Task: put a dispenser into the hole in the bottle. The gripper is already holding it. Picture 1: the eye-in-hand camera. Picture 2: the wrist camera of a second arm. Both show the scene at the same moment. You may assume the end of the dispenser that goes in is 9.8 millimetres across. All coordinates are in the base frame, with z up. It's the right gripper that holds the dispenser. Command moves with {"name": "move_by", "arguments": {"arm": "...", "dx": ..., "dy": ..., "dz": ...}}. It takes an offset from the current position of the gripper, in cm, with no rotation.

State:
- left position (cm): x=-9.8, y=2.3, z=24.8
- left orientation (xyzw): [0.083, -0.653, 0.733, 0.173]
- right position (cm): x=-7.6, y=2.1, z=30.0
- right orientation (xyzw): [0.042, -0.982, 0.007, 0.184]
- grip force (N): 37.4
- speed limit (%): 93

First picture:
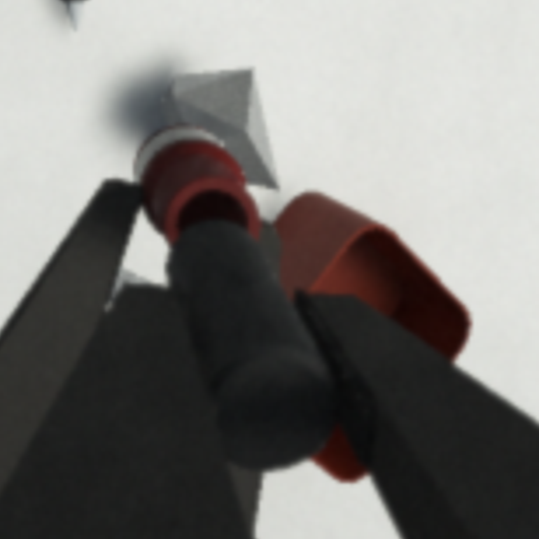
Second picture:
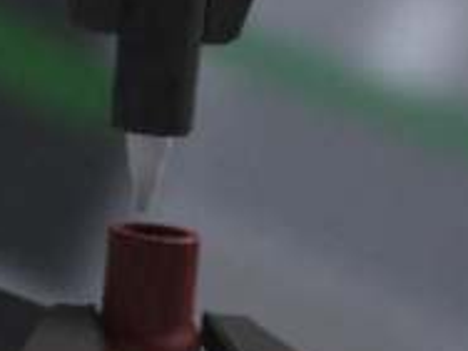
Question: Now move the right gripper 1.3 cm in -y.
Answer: {"name": "move_by", "arguments": {"arm": "right", "dx": 0.0, "dy": -1.3, "dz": 0.0}}
